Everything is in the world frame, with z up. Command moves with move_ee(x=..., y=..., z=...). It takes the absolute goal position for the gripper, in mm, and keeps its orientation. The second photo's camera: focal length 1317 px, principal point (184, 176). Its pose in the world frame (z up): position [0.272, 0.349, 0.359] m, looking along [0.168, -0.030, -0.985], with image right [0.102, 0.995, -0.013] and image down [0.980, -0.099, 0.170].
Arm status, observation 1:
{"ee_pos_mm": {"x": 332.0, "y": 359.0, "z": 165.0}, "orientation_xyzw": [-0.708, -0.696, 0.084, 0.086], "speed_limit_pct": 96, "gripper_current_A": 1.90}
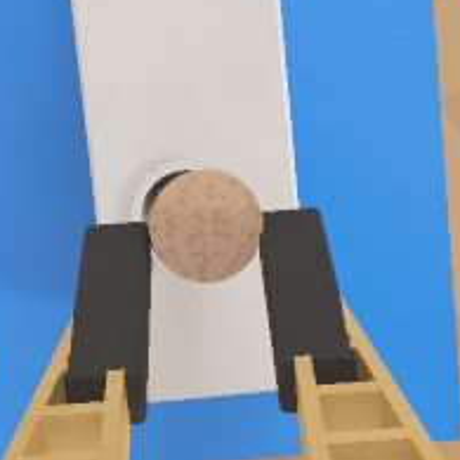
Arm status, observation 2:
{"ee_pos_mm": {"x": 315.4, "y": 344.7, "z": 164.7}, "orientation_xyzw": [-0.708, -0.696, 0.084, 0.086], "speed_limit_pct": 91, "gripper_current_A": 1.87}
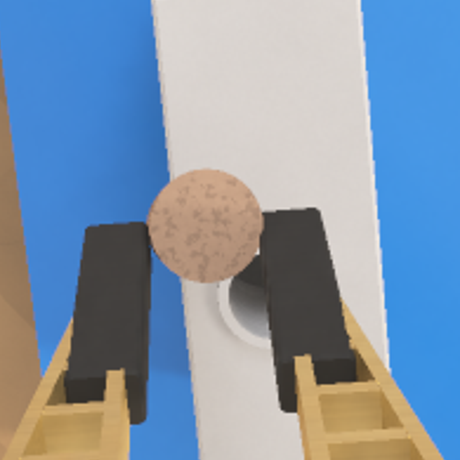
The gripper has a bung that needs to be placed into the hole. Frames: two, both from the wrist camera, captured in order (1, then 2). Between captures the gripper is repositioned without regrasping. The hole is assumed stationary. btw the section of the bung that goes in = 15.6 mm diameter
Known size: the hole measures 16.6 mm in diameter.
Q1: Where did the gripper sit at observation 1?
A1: {"x": 332.0, "y": 359.0, "z": 165.0}
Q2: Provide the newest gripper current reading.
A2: 1.87 A
